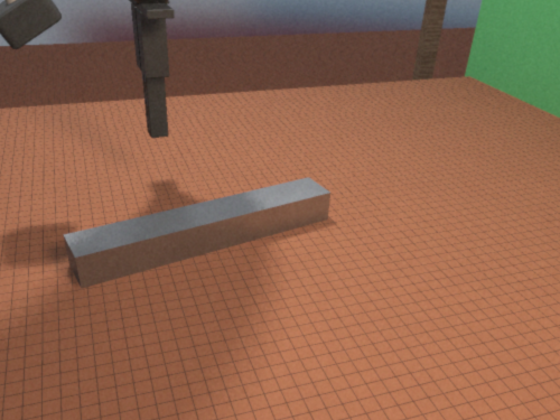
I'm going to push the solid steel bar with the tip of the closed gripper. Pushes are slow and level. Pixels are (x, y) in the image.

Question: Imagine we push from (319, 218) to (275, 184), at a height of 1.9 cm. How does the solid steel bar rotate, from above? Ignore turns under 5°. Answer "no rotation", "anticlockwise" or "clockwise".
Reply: anticlockwise
